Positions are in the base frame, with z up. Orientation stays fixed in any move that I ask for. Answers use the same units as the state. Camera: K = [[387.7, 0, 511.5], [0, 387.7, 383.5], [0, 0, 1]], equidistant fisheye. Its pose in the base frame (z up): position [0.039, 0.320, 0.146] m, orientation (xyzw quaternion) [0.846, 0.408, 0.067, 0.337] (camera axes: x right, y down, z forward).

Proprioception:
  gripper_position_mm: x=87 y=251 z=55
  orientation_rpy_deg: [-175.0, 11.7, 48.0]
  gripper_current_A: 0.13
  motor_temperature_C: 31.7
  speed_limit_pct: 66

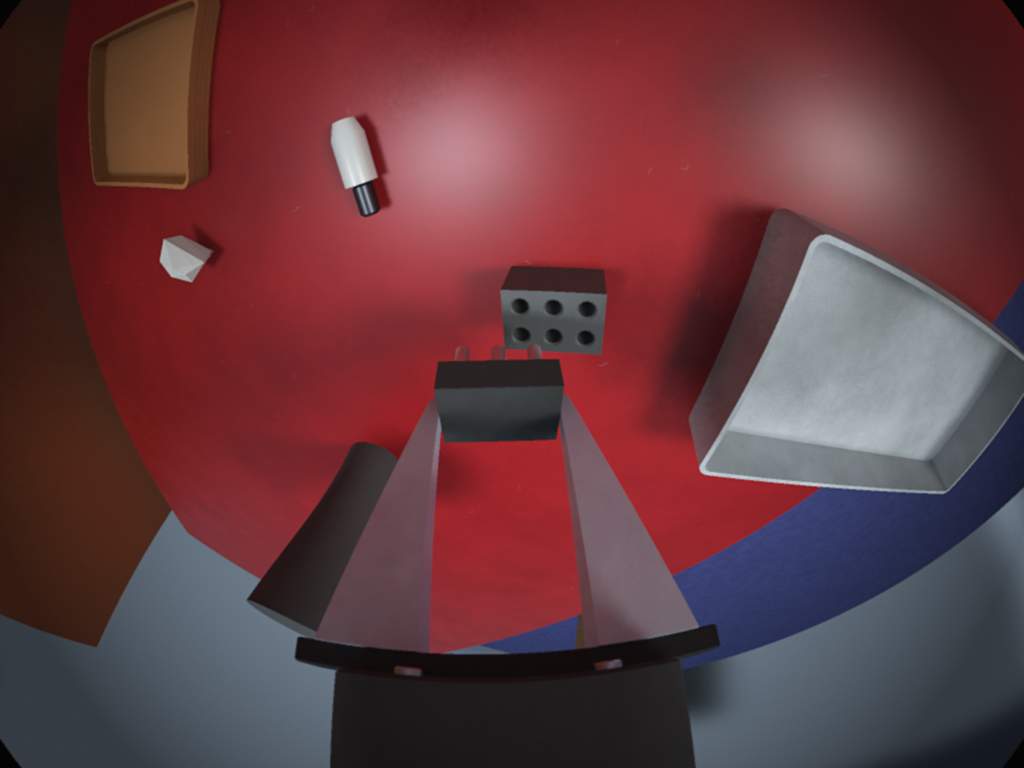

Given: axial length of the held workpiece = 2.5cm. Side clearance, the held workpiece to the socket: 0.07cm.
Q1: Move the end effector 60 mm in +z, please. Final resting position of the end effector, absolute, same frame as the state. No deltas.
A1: x=87 y=251 z=115
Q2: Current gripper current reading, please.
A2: 0.13 A
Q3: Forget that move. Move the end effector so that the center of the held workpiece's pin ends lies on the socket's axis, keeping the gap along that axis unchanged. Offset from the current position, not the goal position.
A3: x=5 y=19 z=0
